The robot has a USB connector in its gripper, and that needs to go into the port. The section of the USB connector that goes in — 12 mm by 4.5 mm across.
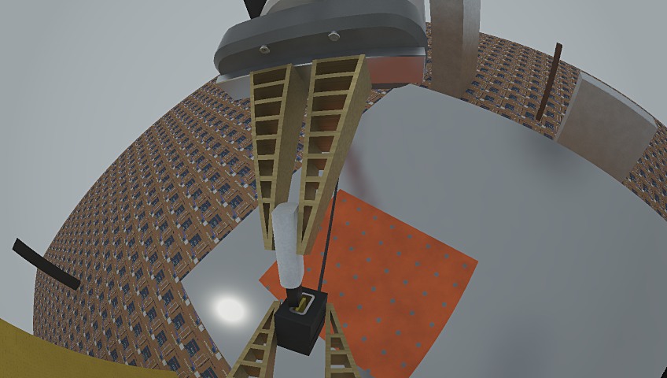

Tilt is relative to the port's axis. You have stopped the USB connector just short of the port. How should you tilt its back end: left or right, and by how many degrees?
Right, 7°
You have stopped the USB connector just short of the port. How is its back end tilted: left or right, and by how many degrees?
Left, 7°
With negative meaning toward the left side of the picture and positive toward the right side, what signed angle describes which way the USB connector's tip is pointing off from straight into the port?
+7°
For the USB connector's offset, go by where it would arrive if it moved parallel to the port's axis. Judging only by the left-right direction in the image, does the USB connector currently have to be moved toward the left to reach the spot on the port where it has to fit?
No
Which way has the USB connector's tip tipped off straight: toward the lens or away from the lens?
Toward the lens, by 2°.
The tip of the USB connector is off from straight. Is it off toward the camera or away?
toward
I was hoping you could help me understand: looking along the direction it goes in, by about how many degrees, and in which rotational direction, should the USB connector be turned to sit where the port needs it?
14° clockwise
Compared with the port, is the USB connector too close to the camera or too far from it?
Too far
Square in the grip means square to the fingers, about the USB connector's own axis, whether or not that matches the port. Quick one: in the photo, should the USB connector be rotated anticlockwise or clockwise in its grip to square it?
It should be rotated clockwise in its grip.
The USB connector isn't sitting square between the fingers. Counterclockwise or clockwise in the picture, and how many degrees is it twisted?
Counterclockwise, 14°
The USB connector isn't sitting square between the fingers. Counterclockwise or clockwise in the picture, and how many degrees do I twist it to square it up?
Clockwise, 14°
